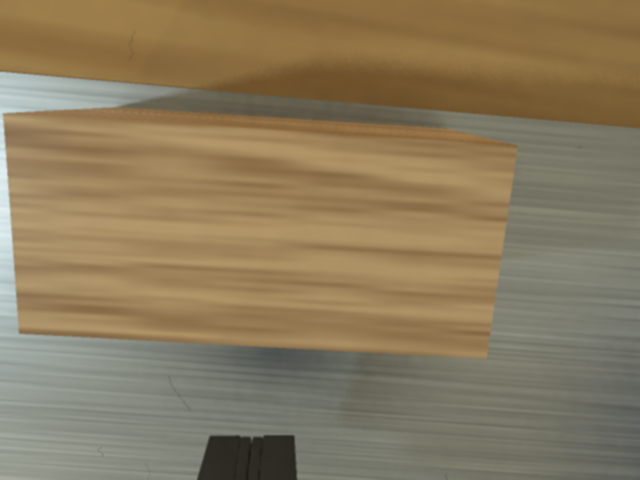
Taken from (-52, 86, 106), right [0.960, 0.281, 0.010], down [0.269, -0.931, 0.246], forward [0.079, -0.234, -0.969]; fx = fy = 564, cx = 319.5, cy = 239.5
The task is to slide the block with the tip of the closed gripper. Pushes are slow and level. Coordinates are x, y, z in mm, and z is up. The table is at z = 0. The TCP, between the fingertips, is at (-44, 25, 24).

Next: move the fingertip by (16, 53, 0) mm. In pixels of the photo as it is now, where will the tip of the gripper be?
(455, 195)

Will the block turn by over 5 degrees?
Yes.

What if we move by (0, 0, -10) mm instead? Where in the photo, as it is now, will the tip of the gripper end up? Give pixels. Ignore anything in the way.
(260, 436)
